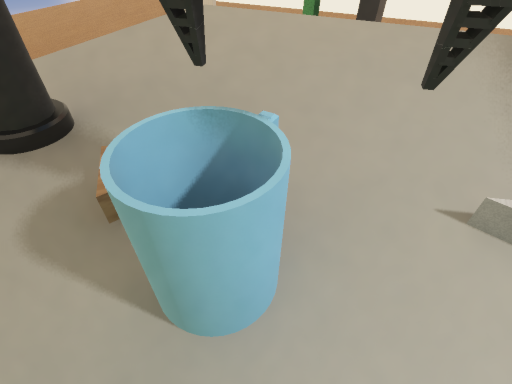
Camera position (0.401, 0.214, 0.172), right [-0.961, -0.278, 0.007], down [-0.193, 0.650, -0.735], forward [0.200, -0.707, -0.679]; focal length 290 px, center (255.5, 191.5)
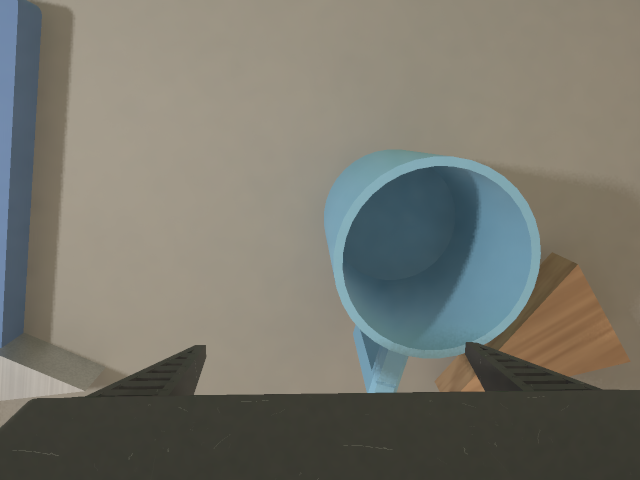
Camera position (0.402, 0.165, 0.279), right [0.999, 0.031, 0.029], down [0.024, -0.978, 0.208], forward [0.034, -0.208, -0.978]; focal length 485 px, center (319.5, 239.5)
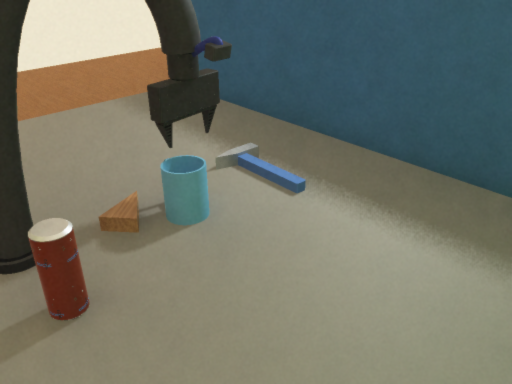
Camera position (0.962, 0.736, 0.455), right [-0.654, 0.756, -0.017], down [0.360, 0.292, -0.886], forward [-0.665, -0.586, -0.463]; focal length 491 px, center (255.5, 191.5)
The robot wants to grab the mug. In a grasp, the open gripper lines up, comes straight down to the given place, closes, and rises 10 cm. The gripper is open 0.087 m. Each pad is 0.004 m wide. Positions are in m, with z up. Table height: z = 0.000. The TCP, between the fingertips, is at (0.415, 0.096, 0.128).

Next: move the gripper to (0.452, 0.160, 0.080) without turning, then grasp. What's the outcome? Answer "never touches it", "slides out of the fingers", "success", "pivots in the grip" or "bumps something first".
slides out of the fingers
